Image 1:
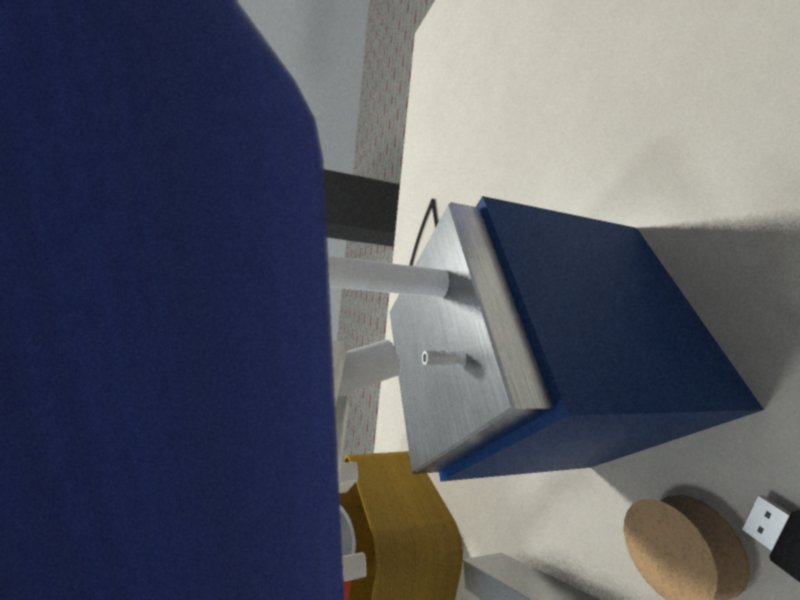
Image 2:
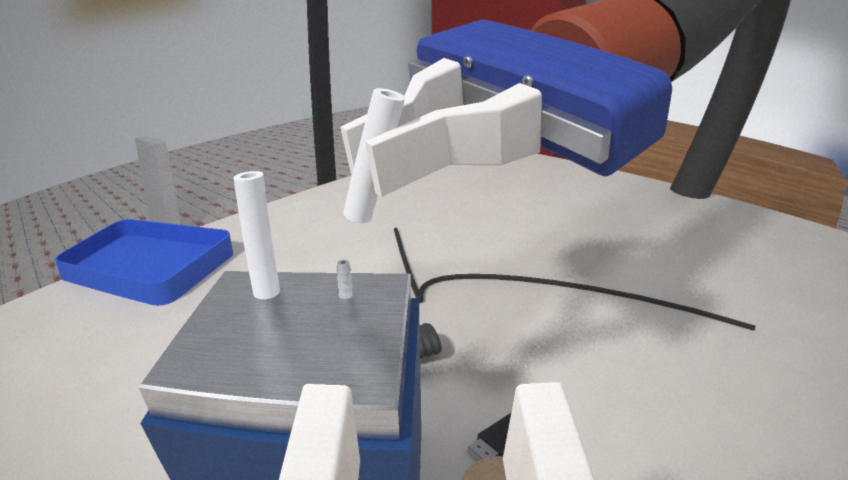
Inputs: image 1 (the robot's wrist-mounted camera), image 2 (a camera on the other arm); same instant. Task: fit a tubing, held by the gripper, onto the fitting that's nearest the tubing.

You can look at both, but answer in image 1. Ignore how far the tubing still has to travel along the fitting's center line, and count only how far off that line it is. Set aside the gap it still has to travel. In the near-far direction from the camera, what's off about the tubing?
It's too near the camera.
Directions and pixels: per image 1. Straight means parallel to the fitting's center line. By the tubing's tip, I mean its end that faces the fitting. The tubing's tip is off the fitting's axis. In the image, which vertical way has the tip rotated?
Up
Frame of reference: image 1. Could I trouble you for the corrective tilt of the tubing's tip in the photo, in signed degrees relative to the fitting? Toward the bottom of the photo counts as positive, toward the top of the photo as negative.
+19°
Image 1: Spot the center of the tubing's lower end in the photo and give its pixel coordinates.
(392, 357)
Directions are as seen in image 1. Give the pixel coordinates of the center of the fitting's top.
(424, 357)
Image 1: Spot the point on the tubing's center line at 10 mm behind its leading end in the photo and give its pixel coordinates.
(360, 367)
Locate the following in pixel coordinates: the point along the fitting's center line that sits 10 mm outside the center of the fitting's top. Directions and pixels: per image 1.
(396, 356)
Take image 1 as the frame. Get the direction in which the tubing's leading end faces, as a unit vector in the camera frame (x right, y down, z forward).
[0.89, -0.23, 0.39]
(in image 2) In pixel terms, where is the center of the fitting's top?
(343, 262)
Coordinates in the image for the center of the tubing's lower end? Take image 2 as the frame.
(357, 215)
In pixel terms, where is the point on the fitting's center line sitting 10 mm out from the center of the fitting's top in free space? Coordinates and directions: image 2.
(340, 238)
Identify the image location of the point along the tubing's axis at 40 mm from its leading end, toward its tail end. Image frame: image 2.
(382, 118)
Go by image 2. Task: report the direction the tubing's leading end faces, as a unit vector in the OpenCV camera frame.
[-0.28, 0.81, 0.52]
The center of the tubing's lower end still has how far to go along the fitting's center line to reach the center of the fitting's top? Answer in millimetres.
15 mm
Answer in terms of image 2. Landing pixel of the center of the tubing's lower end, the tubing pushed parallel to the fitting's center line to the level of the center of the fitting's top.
(360, 251)
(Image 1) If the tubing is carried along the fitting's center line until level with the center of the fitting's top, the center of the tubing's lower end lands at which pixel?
(439, 358)
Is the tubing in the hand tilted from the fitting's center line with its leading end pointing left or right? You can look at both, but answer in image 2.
left
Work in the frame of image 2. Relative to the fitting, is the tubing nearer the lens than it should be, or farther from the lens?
Farther
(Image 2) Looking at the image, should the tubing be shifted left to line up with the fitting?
Yes
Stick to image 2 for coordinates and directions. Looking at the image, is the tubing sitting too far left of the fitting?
No
